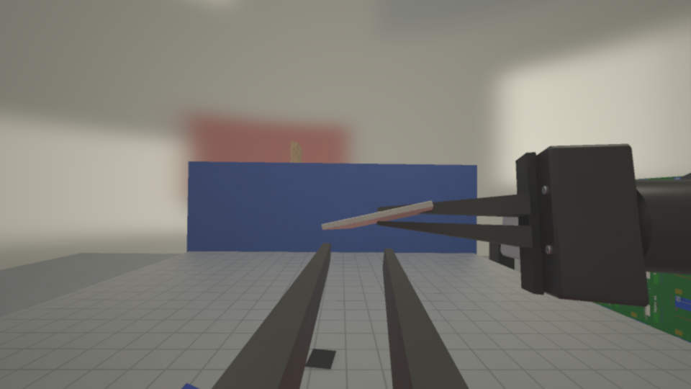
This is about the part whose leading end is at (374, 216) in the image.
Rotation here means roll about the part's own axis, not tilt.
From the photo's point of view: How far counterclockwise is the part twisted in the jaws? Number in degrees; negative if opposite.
13

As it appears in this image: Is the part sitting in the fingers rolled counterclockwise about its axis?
Yes
